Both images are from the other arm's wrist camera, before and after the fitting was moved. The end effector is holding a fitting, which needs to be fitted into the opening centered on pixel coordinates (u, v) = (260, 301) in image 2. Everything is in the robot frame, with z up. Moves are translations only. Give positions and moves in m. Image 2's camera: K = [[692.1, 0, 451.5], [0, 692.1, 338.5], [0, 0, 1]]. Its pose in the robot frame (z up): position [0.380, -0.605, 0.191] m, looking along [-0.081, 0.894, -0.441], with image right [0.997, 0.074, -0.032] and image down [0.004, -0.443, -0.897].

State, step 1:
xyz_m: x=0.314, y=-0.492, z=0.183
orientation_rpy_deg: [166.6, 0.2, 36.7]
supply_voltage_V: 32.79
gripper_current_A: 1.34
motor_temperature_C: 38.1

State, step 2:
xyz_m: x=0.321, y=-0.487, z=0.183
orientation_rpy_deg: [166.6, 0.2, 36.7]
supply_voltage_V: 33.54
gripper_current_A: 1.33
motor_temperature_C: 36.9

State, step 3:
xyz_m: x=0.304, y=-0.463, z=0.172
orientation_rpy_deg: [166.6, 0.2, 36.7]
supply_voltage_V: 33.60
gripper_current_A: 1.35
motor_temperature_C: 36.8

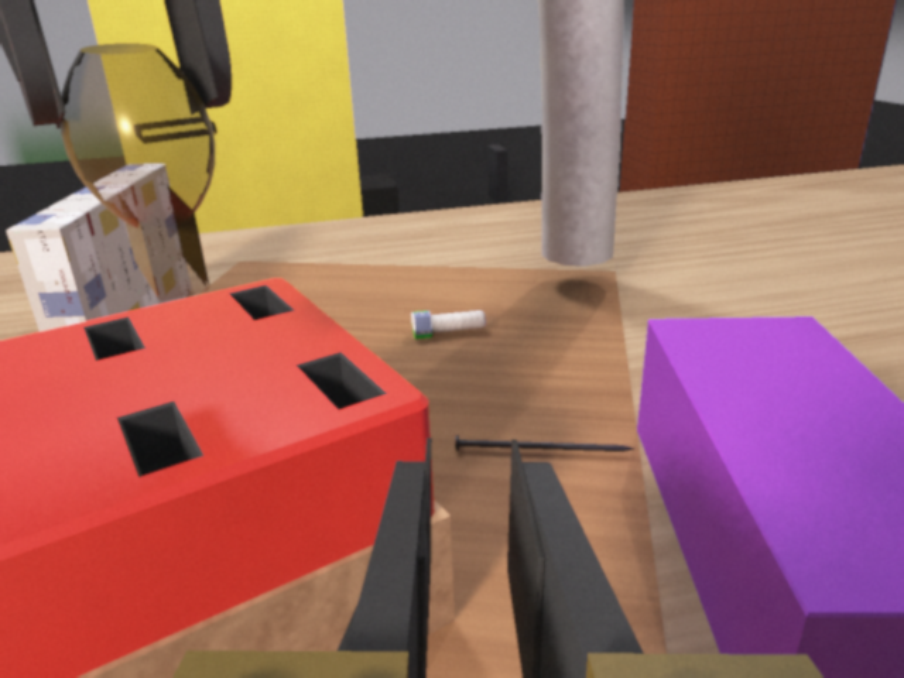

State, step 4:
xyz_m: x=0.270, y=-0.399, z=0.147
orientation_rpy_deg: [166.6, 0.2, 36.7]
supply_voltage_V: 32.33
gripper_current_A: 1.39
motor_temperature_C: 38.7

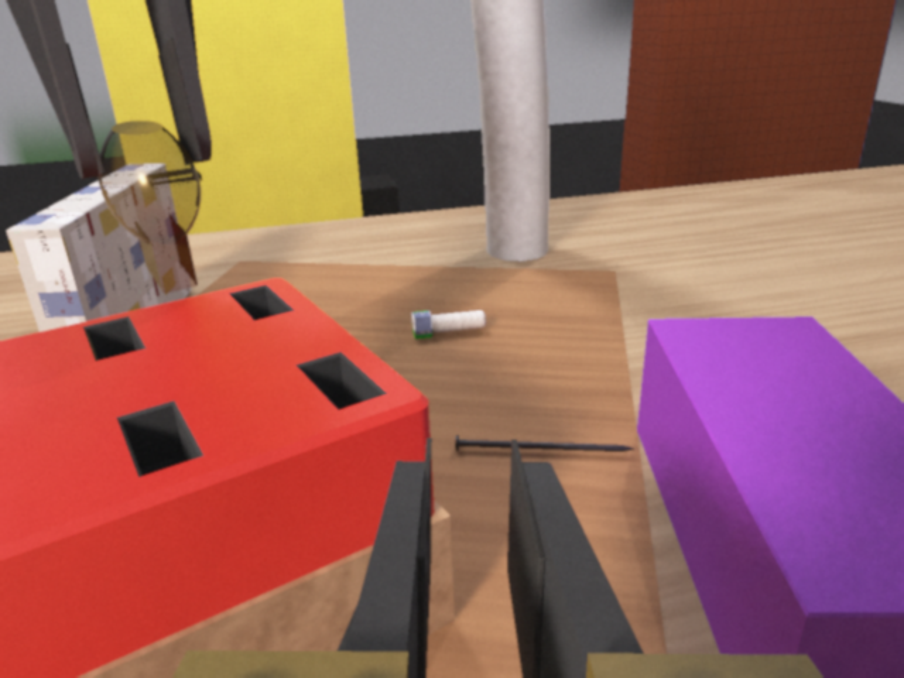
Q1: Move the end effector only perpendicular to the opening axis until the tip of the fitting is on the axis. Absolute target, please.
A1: x=0.303, y=-0.409, z=0.147
